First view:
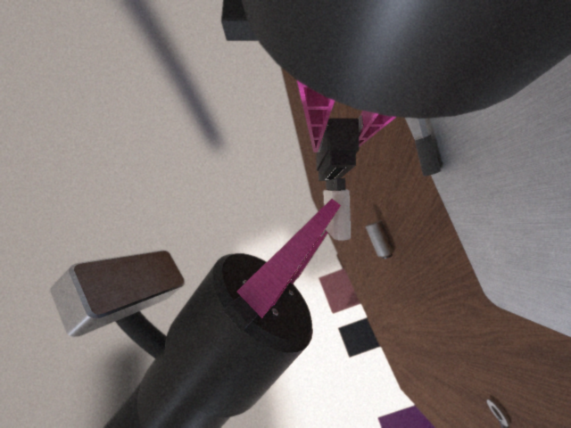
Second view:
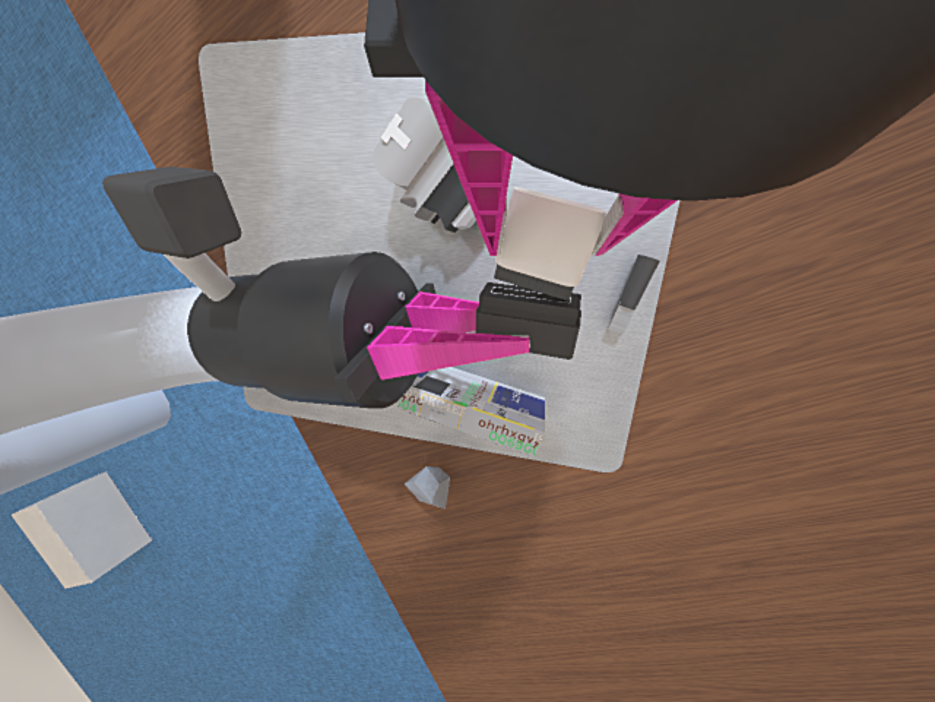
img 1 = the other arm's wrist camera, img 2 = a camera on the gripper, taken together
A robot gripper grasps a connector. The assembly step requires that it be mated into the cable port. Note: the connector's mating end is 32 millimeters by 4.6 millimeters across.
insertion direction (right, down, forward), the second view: [0.00, 0.80, 0.60]
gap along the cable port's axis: 3.1 mm
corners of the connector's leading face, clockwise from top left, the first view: (325, 180), (337, 178), (345, 177), (332, 179)
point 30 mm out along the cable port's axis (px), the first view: (334, 222)
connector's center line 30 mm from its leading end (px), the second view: (555, 212)
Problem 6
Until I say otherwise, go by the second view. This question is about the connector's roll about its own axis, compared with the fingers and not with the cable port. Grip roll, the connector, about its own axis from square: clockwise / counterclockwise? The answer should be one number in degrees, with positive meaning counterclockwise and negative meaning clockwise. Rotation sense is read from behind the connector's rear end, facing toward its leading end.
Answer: -17
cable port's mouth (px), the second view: (530, 294)
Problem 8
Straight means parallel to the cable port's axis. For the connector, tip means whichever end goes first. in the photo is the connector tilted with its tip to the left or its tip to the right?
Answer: left
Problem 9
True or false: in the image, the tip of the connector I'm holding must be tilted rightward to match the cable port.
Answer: True
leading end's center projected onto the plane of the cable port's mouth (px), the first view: (334, 174)
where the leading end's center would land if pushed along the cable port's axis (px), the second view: (530, 294)
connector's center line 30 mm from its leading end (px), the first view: (336, 226)
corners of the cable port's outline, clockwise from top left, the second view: (494, 287), (570, 297), (569, 302), (491, 292)
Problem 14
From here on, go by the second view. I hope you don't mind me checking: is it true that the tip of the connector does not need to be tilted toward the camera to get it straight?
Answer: Yes
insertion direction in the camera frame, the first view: [0.00, -1.00, 0.03]
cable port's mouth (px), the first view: (334, 174)
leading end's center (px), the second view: (531, 287)
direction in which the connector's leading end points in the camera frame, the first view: [-0.08, -0.99, -0.15]
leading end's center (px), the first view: (334, 179)
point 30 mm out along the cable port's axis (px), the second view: (539, 220)
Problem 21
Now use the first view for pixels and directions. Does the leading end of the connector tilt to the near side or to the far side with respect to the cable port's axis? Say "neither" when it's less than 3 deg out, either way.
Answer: near side
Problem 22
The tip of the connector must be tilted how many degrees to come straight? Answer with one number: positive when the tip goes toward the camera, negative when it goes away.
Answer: -11°
